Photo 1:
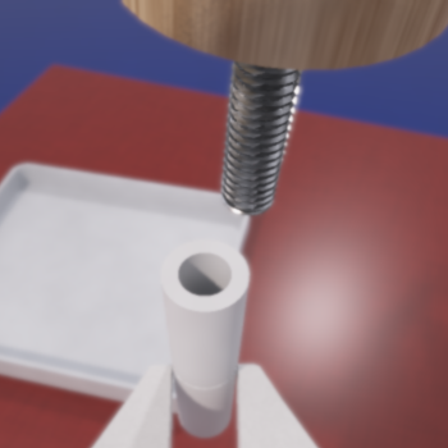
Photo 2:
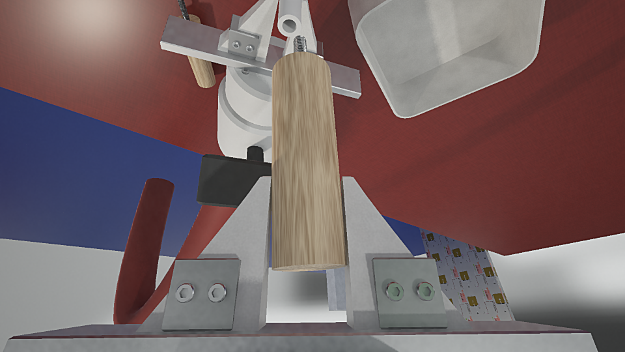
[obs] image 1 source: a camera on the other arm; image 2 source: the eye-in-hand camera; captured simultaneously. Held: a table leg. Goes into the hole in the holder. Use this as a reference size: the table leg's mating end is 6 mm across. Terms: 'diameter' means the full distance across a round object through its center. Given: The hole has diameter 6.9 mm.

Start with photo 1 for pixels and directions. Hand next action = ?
Tilt the table leg's rear end 2.4° to the left, pivoting on its leading end. Move the table leg 4.5 mm to the left and 2.5 mm nearer to the camera. Then push it straight in.
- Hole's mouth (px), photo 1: [204, 273]
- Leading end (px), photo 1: [247, 197]
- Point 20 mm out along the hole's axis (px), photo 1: [204, 142]
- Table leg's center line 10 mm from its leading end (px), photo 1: [259, 116]
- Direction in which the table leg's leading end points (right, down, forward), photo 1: [-0.04, 0.49, 0.87]
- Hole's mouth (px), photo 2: [289, 26]
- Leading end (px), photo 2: [299, 40]
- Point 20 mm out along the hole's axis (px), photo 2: [288, 56]
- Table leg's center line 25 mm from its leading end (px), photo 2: [301, 82]
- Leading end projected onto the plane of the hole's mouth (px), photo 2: [300, 25]
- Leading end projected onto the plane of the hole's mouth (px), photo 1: [240, 259]
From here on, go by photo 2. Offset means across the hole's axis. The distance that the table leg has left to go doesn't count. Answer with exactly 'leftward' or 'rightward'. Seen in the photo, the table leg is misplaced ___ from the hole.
rightward
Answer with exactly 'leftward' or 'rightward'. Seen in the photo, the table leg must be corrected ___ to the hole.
leftward
